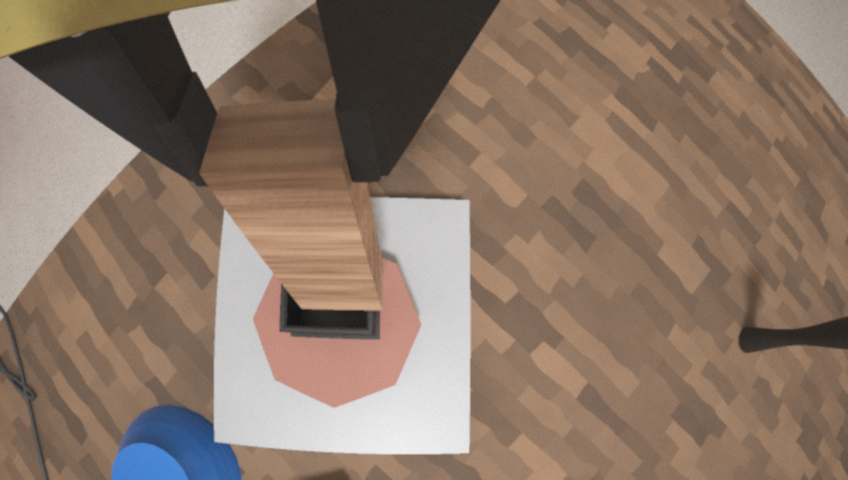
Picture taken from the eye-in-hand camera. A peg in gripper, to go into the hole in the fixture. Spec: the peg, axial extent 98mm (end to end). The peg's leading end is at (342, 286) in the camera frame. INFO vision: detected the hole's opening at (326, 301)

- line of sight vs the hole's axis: 9°
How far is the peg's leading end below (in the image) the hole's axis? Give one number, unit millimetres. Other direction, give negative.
-5
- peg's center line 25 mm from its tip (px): (331, 262)
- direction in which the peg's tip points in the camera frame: [0.00, 0.43, 0.90]
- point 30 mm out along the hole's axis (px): (315, 295)
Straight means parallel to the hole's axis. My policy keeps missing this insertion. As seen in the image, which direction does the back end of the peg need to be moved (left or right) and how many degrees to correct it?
Right, 4 degrees
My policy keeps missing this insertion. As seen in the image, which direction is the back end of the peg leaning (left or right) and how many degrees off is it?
Left, 4 degrees
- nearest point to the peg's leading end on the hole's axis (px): (322, 299)
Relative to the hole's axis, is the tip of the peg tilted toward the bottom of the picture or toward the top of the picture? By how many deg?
14° down
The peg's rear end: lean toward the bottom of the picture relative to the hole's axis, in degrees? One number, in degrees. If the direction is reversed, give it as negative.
-14
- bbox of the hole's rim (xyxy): [285, 275, 367, 328]
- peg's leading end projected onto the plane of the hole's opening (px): (345, 289)
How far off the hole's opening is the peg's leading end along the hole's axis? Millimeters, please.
Hard to tell from nearly end-on: roughly 1 to 22 mm. A look from the side would help.
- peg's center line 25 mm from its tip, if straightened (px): (335, 279)
